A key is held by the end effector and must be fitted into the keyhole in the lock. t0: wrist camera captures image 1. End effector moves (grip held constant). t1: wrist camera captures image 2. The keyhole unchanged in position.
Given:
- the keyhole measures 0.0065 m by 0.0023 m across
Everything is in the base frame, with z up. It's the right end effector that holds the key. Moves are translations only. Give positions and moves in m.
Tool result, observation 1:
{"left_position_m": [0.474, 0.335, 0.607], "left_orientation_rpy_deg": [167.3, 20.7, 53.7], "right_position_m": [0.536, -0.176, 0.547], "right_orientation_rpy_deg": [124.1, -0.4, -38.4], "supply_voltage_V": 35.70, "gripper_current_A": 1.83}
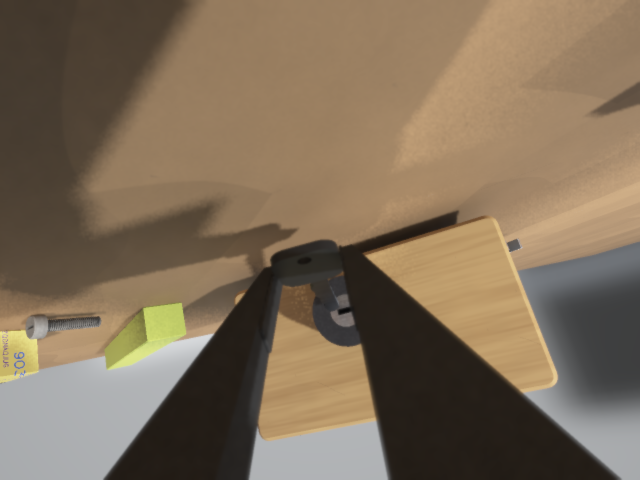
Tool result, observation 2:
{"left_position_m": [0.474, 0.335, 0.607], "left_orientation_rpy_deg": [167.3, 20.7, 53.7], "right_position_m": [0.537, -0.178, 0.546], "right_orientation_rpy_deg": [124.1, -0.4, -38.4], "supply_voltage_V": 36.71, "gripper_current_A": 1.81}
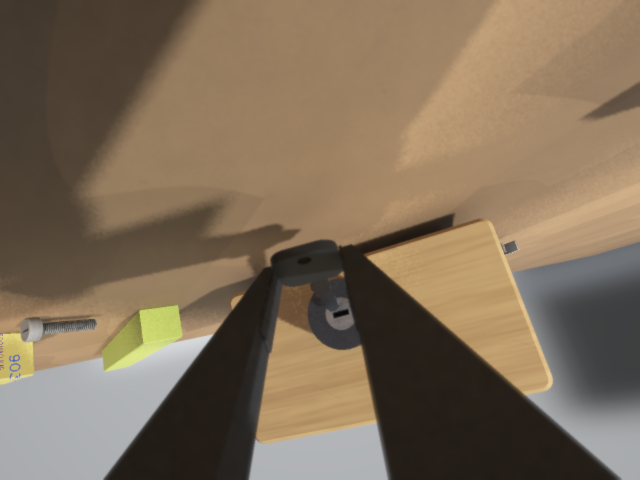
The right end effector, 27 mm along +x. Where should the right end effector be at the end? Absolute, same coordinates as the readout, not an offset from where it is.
[0.564, -0.178, 0.546]
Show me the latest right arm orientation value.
[124.1, -0.4, -38.4]
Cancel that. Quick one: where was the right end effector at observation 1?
[0.536, -0.176, 0.547]
